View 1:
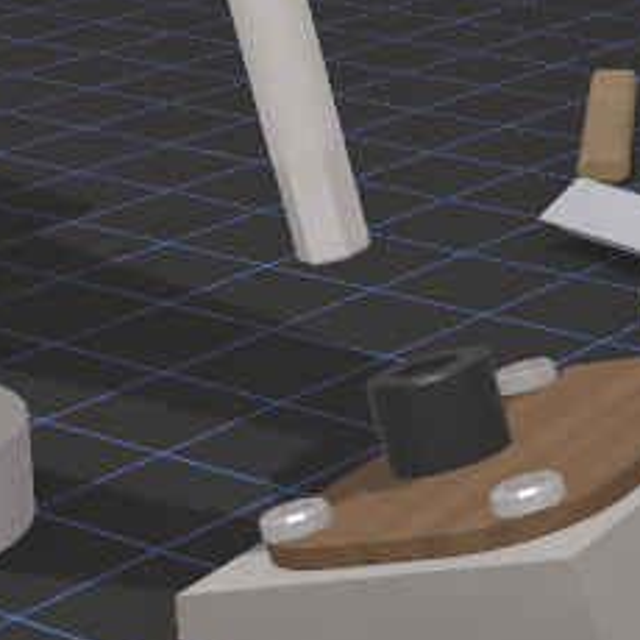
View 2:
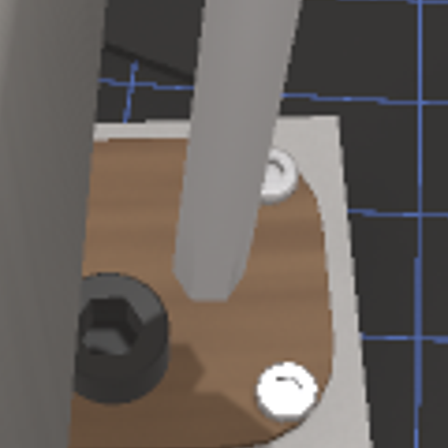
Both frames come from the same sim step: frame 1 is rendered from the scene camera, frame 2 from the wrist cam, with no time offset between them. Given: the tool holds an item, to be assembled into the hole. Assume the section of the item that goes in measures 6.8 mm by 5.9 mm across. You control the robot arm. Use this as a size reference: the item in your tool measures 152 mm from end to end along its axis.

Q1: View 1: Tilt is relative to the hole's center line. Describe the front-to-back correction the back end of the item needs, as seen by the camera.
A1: Leaning away from the camera
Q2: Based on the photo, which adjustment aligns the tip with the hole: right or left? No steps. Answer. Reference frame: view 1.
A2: Right
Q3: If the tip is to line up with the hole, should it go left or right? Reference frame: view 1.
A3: Right
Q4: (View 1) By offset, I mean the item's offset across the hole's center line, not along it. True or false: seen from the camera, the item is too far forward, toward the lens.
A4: True
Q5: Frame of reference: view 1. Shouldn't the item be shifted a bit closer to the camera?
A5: No
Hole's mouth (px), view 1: (427, 366)
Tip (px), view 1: (335, 254)
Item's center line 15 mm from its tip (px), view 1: (293, 98)
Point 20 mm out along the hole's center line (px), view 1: (372, 165)
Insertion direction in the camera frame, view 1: [0.24, 0.96, 0.12]
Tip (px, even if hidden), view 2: (208, 273)
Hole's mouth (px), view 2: (109, 325)
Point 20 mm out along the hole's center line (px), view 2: (101, 260)
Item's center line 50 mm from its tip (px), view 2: (250, 15)
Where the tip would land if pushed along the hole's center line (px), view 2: (206, 317)
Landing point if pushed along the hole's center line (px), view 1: (375, 398)
